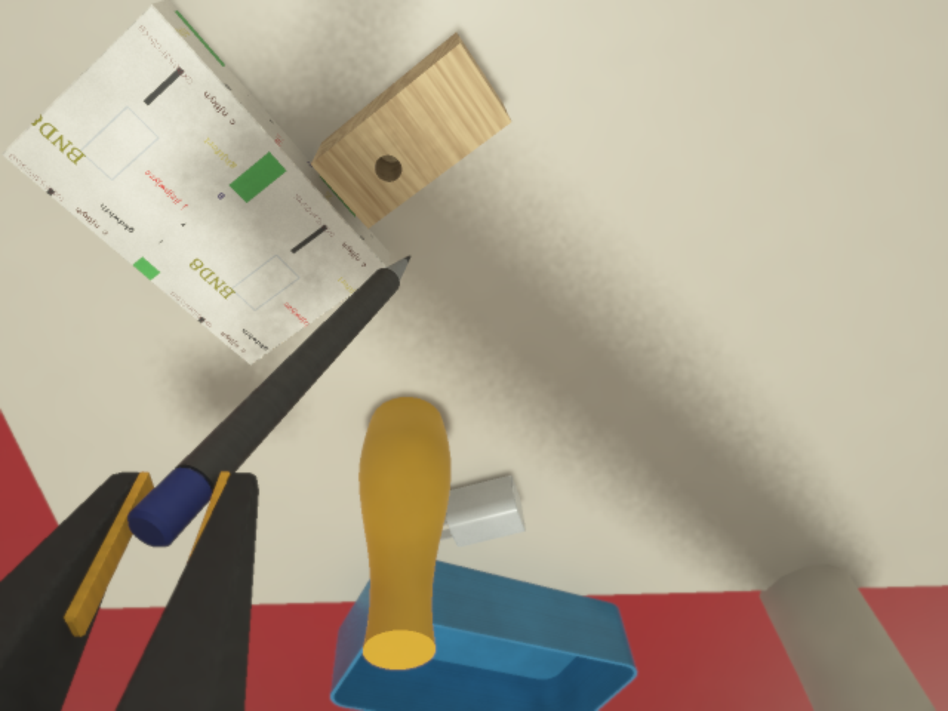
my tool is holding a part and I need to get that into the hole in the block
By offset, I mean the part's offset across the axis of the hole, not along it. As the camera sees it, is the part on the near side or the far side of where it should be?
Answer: the far side

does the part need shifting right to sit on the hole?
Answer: no

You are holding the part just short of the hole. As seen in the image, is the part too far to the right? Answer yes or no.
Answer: Yes

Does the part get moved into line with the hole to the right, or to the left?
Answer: left

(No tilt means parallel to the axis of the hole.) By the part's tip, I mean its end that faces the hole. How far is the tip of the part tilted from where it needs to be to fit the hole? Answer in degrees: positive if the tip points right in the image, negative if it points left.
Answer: +20°

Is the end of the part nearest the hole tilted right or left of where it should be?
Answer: right
